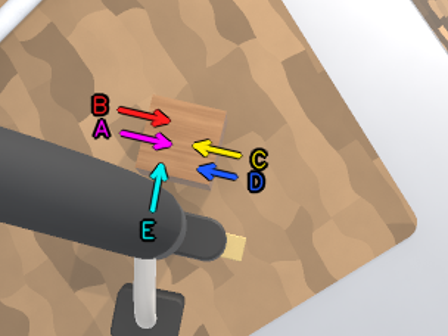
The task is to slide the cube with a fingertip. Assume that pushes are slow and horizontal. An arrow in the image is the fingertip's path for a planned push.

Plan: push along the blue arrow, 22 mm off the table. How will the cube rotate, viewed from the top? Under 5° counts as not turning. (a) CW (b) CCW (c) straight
a

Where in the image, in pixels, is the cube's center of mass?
(182, 143)

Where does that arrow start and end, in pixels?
From (234, 177) to (200, 169)
